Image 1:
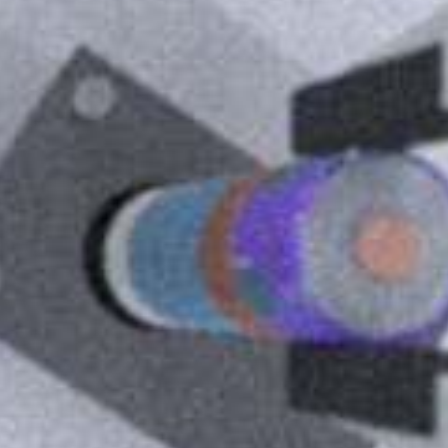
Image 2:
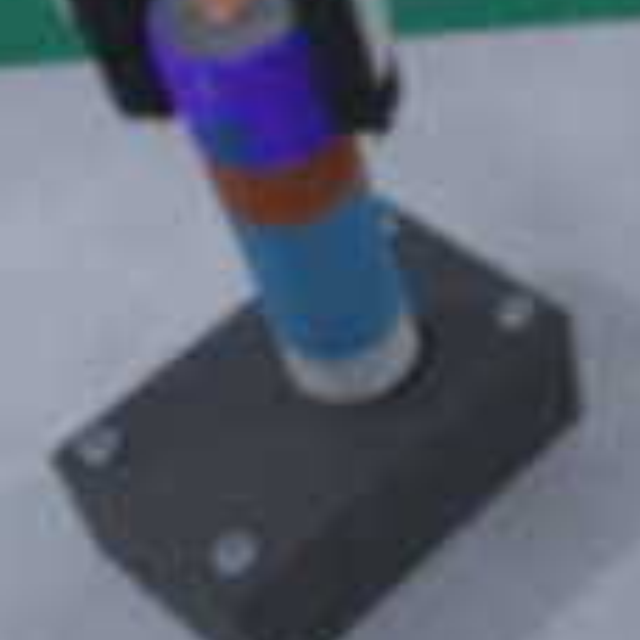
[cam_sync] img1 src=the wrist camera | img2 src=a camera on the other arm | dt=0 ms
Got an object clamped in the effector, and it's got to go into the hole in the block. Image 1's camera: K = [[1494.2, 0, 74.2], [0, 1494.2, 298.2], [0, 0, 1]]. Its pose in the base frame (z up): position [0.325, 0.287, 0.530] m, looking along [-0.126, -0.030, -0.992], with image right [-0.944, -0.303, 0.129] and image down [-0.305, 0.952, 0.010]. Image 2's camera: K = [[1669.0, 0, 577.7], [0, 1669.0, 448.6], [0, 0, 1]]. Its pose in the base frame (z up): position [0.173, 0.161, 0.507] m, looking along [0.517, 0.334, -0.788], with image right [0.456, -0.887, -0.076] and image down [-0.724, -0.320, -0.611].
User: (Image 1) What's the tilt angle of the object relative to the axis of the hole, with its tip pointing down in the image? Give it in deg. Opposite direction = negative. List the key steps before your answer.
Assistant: Tip at [170, 257]
50 mm back along its center line: [318, 249]
If it were straight, that would be at [266, 248]
The difference has a component of 0.9 px down in the image
At about 9.9 px/mm, that's 0.9 / 9.9 = 0.1 mm
Its rear end leans asin(0.1 / 50) = 0° that way
=> 0
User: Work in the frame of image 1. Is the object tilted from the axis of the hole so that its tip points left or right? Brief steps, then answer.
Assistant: Tip at [170, 257]
50 mm back along its center line: [318, 249]
If it were straight, that would be at [266, 248]
The difference has a component of 53.2 px right
At about 9.63 px/mm, that's 53.2 / 9.63 = 5.5 mm
Its rear end leans asin(5.5 / 50) = 6° that way, so its tip points left
=> Left
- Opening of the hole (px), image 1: [154, 256]
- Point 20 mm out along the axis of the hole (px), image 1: [184, 253]
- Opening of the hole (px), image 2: [360, 351]
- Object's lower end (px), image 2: [353, 349]
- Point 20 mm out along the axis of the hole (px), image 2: [333, 251]
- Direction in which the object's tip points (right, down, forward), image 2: [0.10, 0.52, 0.85]
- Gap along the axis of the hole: 2.3 mm
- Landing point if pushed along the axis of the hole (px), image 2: [356, 360]
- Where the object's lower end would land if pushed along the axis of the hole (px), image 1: [167, 257]
